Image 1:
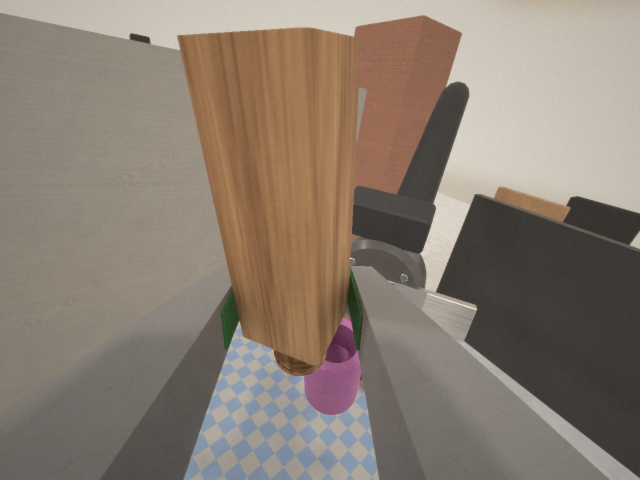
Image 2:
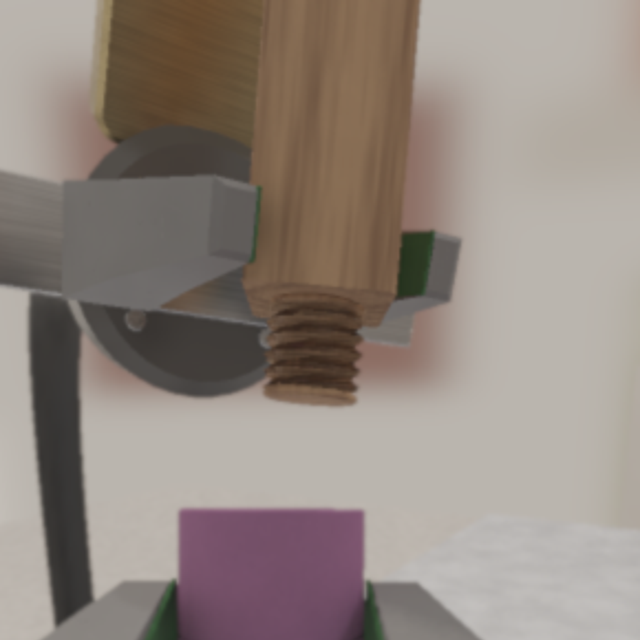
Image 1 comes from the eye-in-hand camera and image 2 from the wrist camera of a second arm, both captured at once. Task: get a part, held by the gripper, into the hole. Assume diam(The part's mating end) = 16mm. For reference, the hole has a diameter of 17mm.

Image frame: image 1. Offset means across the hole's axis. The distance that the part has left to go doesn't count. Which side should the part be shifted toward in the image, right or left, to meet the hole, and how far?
Right, 11.6 mm
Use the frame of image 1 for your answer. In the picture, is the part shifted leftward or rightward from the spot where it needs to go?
It's shifted leftward.
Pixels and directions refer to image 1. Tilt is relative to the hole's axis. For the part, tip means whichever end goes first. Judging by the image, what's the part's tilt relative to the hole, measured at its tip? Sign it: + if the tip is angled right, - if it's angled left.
3°
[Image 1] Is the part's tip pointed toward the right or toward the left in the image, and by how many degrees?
Toward the right, 3°
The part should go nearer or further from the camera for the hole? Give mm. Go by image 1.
Further, 15.9 mm.
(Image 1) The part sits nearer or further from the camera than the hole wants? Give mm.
Nearer, 15.9 mm.
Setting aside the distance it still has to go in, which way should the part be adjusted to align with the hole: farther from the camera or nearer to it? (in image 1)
Farther
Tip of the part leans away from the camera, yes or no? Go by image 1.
No
